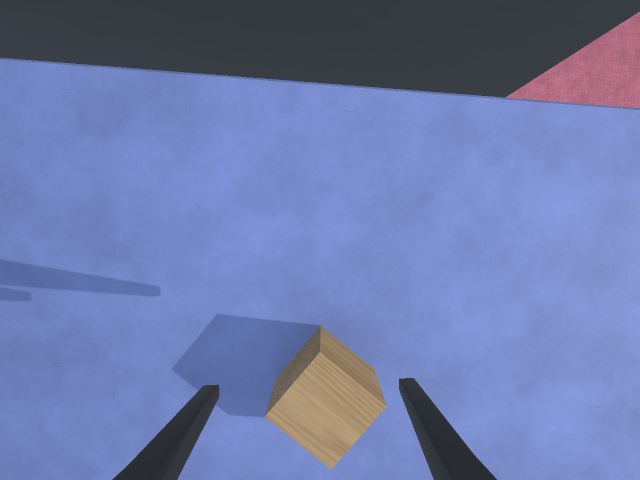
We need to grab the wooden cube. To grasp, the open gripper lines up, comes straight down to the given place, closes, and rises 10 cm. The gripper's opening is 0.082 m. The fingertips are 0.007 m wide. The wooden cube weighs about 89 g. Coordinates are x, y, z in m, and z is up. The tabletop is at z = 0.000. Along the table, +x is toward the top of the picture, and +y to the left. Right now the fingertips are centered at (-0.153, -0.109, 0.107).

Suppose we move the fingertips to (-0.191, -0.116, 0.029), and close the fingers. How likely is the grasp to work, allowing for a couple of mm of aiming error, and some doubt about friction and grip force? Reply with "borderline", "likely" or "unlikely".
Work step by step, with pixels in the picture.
Open fingertips: (264, 389) and (386, 385)
Their height above the table: 0.029 m
Way in: clear.
The fingers overlap it by 0.024 m from their tips.
Width at the pads: 0.068 m
Once gripped, the pads press on it about 15° from head-on.
Weight: about 89 g
Center of mass: (325, 390), 0.004 m horizontally from the middle of where it's gripped
The pads can hold that.
Answer: likely

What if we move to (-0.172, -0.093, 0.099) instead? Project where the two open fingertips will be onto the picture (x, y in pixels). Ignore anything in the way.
(193, 418) and (362, 412)

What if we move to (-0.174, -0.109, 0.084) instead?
(232, 406) and (389, 401)

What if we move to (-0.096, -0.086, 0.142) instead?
(124, 278) and (357, 269)

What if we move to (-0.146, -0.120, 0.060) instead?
(262, 338) and (402, 333)

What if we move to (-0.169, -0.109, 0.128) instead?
(205, 451) and (409, 445)

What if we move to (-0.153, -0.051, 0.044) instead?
(156, 342) and (286, 337)

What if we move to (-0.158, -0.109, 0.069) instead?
(238, 366) and (384, 361)
